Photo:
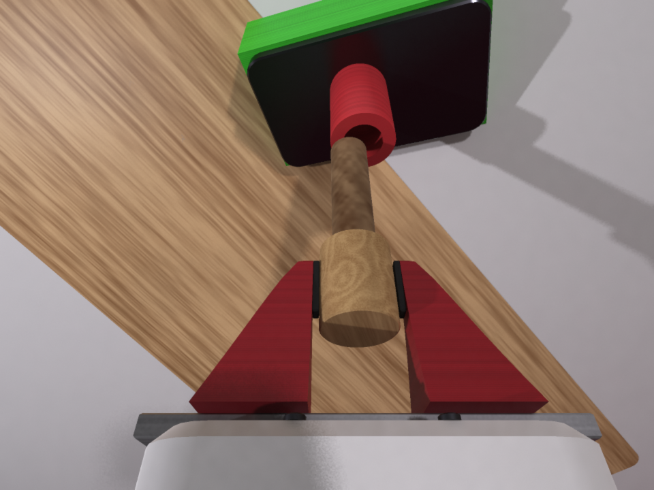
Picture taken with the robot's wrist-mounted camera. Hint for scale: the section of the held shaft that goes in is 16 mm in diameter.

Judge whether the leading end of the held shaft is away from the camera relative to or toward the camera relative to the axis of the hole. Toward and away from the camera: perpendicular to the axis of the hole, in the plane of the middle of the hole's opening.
away
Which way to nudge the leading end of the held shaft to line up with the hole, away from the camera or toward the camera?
toward
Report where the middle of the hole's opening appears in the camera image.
(363, 141)
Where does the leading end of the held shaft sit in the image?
(348, 150)
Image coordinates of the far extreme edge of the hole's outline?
(364, 157)
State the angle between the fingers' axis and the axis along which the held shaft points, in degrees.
0 degrees
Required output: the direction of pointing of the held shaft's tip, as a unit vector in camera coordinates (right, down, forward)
[0.00, -0.77, 0.64]
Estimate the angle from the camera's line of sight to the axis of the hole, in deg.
36 degrees
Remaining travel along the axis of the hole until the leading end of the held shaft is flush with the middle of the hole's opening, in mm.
1.6 mm
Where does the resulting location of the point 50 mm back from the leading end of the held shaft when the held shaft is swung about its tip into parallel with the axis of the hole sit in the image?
(353, 233)
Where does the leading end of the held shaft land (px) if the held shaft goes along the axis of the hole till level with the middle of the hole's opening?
(348, 147)
